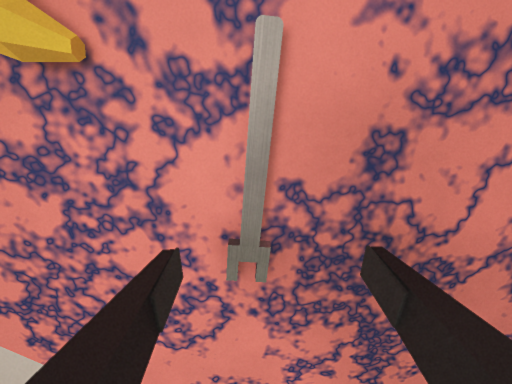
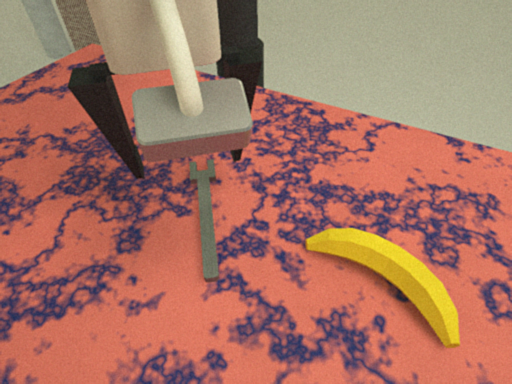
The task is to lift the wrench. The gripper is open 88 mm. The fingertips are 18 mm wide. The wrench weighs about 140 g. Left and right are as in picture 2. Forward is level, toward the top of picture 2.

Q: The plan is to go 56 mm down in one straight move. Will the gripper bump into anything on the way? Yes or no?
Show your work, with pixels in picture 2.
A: Path of the gripper's tip: (189, 164) to (196, 202)
Height above the table: 45 mm to -11 mm
After 45 mm, a finger hits the table at (155, 209).
Answer: Yes
